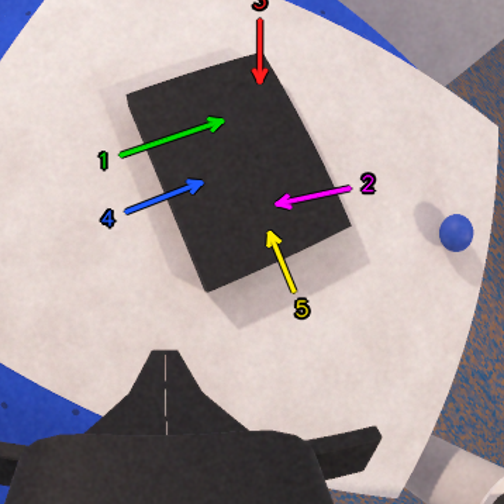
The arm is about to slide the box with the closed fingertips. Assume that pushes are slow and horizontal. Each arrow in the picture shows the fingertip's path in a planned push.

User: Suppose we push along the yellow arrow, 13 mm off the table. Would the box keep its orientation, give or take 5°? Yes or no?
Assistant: Yes
